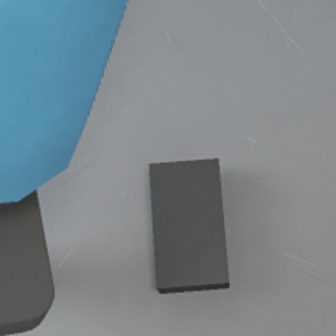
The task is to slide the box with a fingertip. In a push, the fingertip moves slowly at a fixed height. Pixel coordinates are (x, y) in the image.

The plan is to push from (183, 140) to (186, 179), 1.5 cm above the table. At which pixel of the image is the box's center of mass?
(189, 226)

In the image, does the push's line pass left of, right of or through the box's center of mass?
Through it

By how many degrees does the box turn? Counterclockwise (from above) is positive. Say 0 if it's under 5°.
0
